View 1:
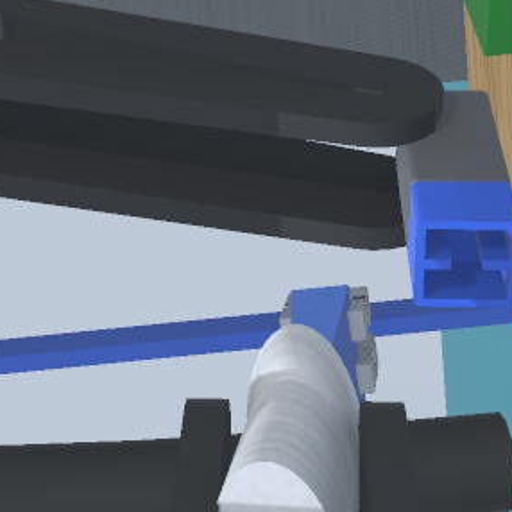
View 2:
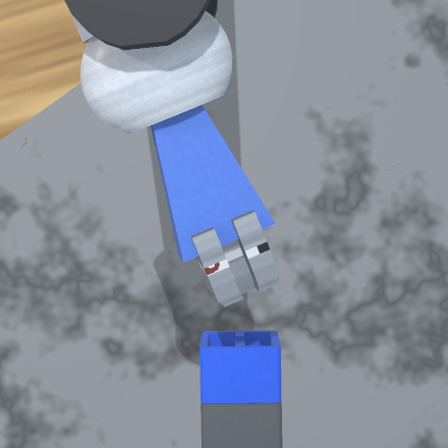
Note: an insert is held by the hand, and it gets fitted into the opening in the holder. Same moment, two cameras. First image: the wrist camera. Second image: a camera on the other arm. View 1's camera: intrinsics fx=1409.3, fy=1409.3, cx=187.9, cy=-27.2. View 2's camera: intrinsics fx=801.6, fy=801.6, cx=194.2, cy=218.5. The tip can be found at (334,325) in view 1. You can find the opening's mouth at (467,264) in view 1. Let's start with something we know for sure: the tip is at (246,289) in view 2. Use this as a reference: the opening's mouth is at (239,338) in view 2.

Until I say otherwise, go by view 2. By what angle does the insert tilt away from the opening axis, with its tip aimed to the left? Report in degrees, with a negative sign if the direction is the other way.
-20

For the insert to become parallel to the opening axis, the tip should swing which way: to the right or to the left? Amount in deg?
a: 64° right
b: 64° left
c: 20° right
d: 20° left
d

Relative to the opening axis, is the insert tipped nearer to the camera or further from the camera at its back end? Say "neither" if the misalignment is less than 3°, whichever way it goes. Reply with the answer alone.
nearer

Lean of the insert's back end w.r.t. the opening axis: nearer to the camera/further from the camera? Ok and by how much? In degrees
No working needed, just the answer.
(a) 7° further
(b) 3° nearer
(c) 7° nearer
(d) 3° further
c

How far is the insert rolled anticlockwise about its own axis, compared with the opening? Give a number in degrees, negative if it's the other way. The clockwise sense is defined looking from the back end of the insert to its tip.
10

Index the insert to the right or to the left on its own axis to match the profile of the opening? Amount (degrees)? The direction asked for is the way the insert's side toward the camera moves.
left, 10°

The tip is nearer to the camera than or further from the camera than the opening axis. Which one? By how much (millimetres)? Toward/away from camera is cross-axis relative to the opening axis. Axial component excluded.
nearer, 17.2 mm

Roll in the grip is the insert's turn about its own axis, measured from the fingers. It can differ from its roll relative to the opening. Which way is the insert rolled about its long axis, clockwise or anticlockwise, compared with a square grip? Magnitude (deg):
anticlockwise, 8°
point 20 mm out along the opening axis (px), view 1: (486,369)
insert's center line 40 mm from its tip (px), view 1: (300,460)
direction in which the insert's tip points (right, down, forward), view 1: [0.18, -0.07, 0.98]
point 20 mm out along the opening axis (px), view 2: (237,221)
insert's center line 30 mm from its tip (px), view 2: (169,98)
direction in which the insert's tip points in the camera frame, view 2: [0.37, 0.92, 0.15]
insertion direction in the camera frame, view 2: [0.02, 1.00, 0.07]
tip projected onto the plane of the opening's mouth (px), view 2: (247,363)
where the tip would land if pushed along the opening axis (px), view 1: (331,270)
